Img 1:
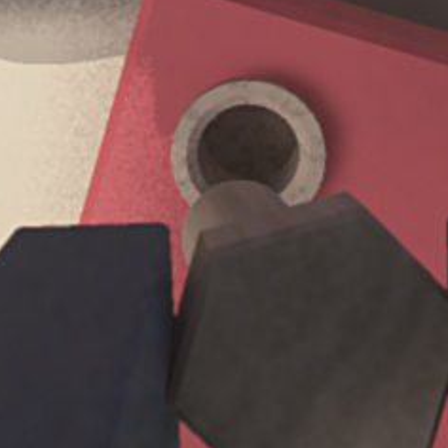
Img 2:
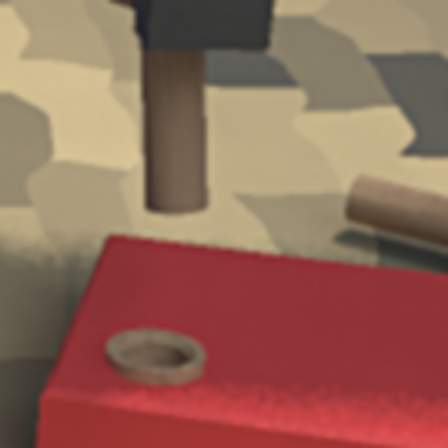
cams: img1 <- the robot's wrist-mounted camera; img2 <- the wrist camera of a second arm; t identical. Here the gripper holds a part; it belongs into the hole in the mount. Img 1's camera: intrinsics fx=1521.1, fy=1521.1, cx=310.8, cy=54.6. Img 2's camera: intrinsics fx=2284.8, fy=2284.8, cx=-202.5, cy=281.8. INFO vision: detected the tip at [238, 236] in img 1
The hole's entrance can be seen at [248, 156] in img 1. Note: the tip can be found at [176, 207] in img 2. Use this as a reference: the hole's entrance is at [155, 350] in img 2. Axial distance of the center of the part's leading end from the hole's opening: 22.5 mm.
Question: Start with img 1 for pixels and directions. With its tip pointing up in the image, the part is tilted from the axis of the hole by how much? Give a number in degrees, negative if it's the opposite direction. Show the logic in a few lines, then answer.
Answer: Tip at [238, 236]
30 mm back along its center line: [305, 336]
If it were straight, that would be at [222, 383]
The difference has a component of 42.7 px up in the image
At about 16.32 px/mm, that's 42.7 / 16.32 = 2.6 mm
Its rear end leans asin(2.6 / 30) = 5° that way, so its tip points down in the image
Answer: -5

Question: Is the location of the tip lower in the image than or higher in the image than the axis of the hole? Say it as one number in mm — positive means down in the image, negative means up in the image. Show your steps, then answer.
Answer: Tip at [238, 236], hole at [248, 156]
Gap along the axis ≈ 22.5 mm
Pushed straight in, it lands at [246, 167]
Its miss has a component of 10.3 px down in the image
Scale that way ≈ 10.55 px/mm
Offset = 10.3 / 10.55 = 1.0 mm
Answer: 1.0

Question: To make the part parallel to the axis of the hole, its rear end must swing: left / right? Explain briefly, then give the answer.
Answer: Tip at [238, 236]
30 mm back along its center line: [305, 336]
If it were straight, that would be at [222, 383]
The difference has a component of 83.3 px right
At about 17.14 px/mm, that's 83.3 / 17.14 = 4.9 mm
Its rear end leans asin(4.9 / 30) = 9° that way, so its tip points left
Answer: left
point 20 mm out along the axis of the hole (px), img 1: [241, 215]
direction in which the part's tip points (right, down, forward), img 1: [-0.18, -0.08, 0.98]
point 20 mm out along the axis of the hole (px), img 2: [167, 223]
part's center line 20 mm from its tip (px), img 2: [172, 67]
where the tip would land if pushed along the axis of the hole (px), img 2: [162, 351]

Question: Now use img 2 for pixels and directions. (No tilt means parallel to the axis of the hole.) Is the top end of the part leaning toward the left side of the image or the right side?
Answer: Left side

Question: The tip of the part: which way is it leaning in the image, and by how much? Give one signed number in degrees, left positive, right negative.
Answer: -7°
